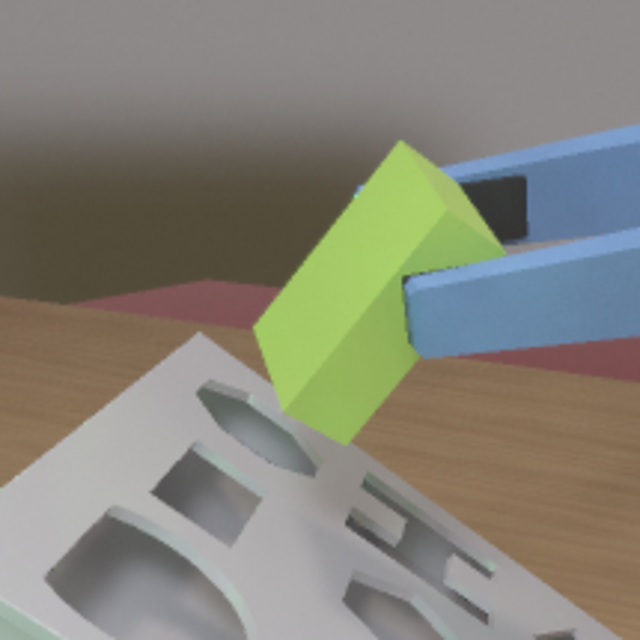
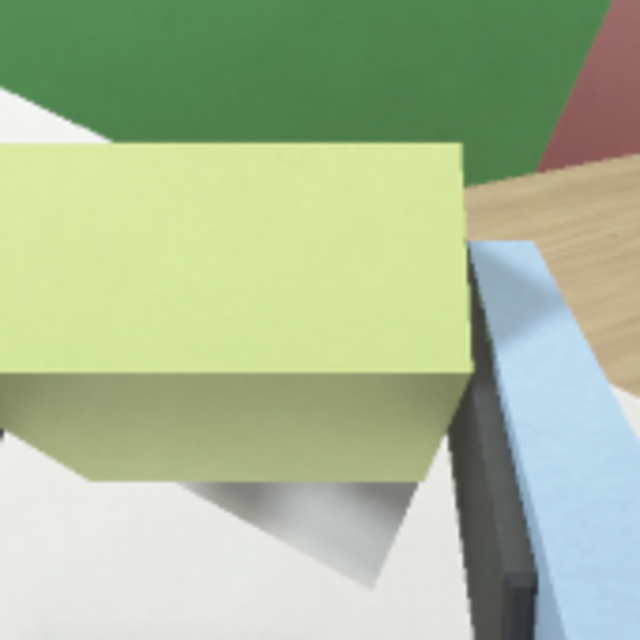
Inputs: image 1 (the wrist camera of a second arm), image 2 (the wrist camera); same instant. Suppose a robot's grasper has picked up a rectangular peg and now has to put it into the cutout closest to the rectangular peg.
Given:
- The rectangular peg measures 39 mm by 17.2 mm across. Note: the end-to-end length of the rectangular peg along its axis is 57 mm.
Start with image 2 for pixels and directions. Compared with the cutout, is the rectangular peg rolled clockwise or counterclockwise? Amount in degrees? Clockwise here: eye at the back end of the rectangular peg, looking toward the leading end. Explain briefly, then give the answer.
Across its leading end, its midline runs from [96, 404] to [422, 404]
Matched to the cutout, that would run from [120, 332] to [407, 480]
So it's rolled about 26° counterclockwise
Answer: counterclockwise, 26 degrees

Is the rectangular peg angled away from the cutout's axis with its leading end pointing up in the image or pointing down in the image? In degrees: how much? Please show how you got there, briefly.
Leading end at [259, 404]
50 mm back along its center line: [209, 281]
If it were straight, that would be at [233, 271]
The difference has a component of 9.9 px down in the image
At about 12.3 px/mm, that's 9.9 / 12.3 = 0.8 mm
Its back end leans asin(0.8 / 50) = 1° that way, so its leading end points up in the image
Answer: up, 1 degree

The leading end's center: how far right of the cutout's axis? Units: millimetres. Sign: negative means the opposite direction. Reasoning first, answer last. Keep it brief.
Leading end at [259, 404], cutout at [272, 446]
Gap along the axis ≈ 33.7 mm
Pushed straight in, it lands at [269, 452]
Its miss has a component of 3.0 px left
Scale that way ≈ 6.81 px/mm
Offset = 3.0 / 6.81 = 0.4 mm
Answer: -0.4

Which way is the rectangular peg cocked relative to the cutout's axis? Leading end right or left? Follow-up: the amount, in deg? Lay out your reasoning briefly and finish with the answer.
Leading end at [259, 404]
50 mm back along its center line: [209, 281]
If it were straight, that would be at [233, 271]
The difference has a component of 23.1 px left
At about 12.71 px/mm, that's 23.1 / 12.71 = 1.8 mm
Its back end leans asin(1.8 / 50) = 2° that way, so its leading end points right
Answer: right, 2 degrees

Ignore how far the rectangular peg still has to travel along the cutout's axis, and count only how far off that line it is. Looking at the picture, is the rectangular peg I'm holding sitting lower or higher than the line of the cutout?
lower

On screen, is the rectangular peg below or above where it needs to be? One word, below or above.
below
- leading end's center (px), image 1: [298, 385]
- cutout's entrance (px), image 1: [213, 491]
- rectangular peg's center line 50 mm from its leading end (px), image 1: [431, 219]
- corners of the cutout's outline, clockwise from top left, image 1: [197, 439], [269, 489], [231, 548], [148, 492]
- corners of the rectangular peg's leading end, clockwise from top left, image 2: [104, 332], [420, 332], [424, 480], [88, 480]
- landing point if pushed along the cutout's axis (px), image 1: [216, 493]

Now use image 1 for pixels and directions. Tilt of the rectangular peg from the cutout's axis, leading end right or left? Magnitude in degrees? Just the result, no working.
left, 2 degrees

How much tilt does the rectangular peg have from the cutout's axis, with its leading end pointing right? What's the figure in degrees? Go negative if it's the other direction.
-2
